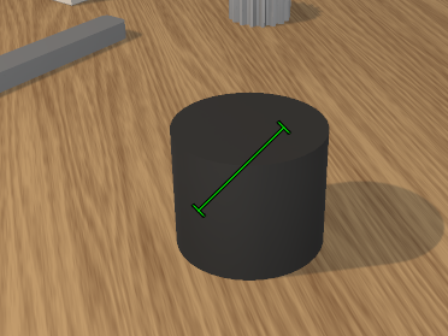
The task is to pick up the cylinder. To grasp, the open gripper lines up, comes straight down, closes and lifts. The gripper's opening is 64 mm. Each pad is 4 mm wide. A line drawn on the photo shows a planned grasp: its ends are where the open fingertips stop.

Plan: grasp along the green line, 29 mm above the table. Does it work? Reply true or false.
true
